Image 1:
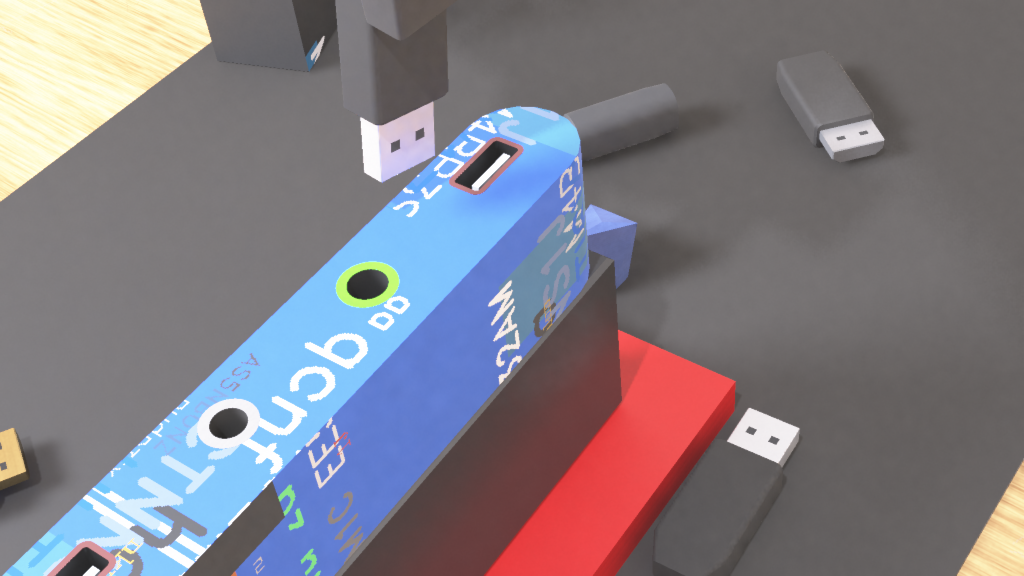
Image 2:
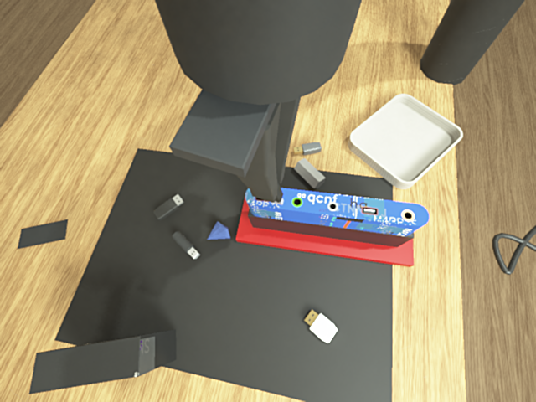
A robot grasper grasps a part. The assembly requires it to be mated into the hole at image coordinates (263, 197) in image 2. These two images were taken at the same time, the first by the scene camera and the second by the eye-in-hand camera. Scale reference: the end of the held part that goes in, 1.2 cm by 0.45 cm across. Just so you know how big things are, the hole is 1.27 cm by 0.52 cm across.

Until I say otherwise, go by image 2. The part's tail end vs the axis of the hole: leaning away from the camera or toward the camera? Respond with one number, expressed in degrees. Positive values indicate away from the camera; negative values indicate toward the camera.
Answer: 2.6

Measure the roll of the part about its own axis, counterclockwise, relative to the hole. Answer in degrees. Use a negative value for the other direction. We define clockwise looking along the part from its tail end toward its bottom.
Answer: -9.7

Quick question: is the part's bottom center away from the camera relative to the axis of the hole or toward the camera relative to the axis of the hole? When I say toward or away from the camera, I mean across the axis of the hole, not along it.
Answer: toward

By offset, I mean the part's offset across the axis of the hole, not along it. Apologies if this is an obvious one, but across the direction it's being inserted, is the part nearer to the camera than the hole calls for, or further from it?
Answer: nearer

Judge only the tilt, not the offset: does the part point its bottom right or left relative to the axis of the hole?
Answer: right

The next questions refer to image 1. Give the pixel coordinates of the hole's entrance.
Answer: [486, 165]

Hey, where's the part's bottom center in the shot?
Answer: [400, 164]

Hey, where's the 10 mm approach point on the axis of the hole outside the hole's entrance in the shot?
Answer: [480, 120]

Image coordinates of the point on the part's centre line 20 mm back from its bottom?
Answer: [394, 56]

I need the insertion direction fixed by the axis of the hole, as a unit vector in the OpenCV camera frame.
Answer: [0.09, 0.69, 0.72]

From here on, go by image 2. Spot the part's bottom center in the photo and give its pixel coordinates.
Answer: [277, 201]

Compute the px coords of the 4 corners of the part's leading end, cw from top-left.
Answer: [271, 198], [283, 200], [282, 205], [270, 202]

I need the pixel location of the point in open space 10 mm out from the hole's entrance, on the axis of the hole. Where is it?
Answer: [262, 193]

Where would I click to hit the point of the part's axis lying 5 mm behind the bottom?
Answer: [275, 199]

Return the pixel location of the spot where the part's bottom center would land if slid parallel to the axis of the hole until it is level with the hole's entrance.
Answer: [277, 205]

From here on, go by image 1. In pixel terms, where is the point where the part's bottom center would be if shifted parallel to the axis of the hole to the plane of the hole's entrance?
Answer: [408, 205]
